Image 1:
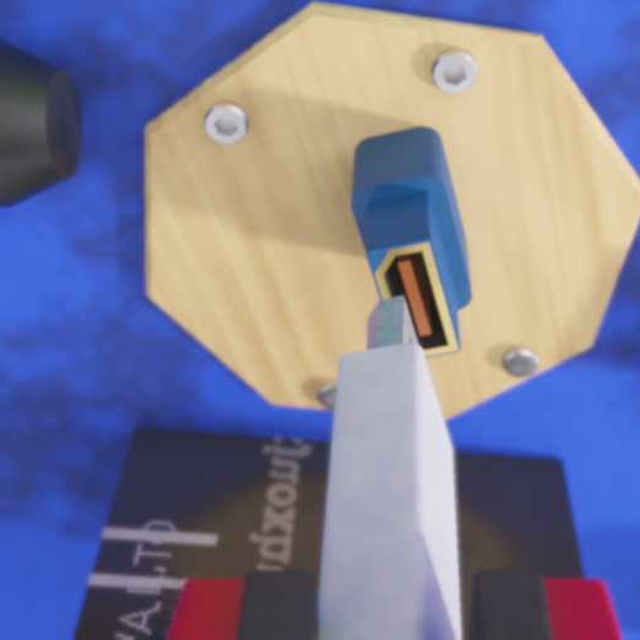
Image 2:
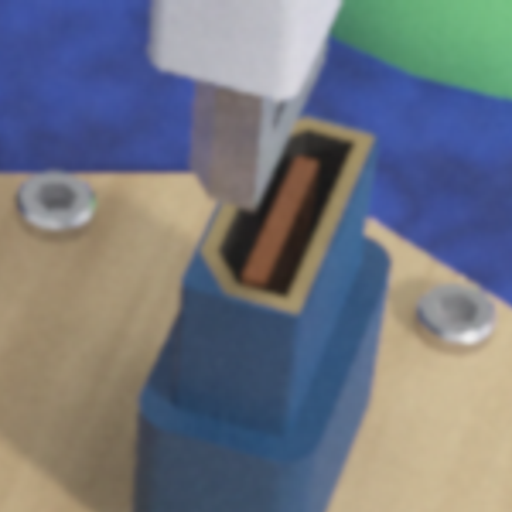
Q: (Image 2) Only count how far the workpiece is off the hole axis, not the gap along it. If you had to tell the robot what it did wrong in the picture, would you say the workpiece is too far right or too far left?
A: I'd say it's too far left.
